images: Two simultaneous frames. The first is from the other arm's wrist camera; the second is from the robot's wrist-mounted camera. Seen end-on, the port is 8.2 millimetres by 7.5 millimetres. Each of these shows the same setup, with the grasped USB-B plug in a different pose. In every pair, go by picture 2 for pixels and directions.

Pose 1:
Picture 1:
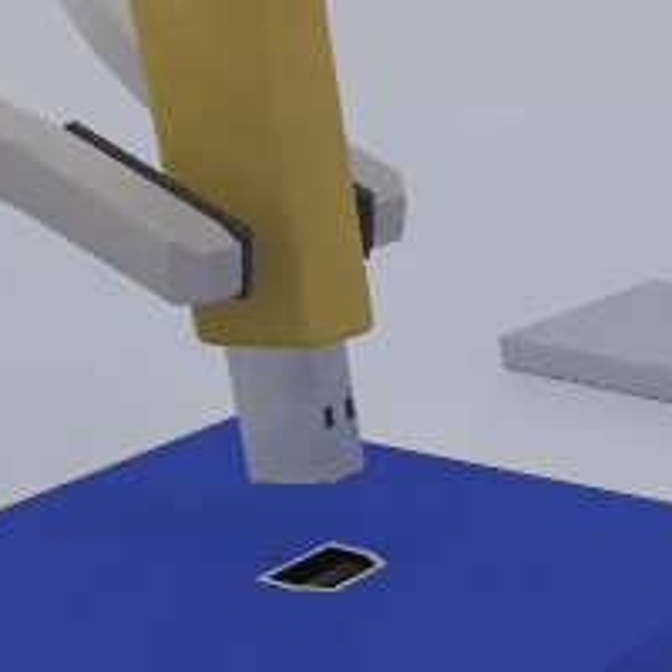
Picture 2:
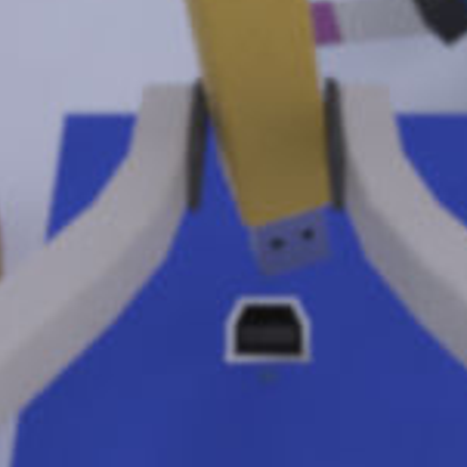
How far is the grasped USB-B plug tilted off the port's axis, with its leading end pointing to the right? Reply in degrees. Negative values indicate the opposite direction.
7
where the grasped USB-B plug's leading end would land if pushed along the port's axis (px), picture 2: [287, 303]

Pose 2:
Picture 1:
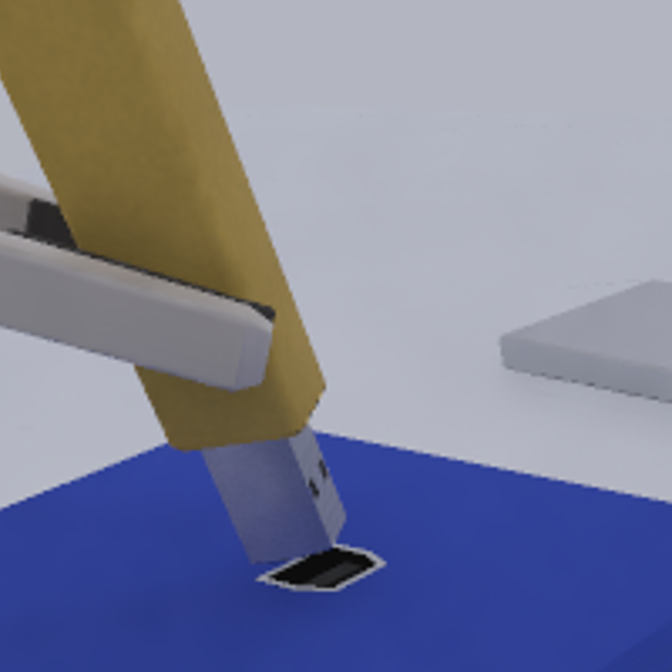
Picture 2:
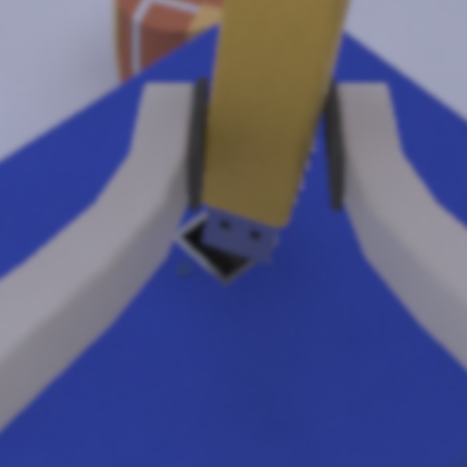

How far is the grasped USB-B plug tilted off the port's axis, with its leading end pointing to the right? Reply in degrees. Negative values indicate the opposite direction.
-4
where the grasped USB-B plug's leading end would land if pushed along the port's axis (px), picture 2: [244, 249]
